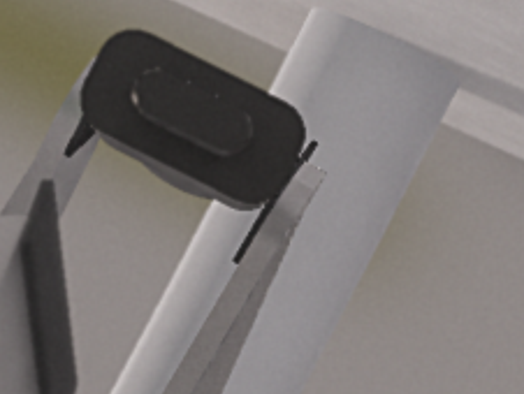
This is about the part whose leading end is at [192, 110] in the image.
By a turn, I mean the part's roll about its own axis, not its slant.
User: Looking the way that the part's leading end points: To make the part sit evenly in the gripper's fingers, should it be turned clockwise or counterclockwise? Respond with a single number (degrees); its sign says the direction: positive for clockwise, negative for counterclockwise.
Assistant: -5
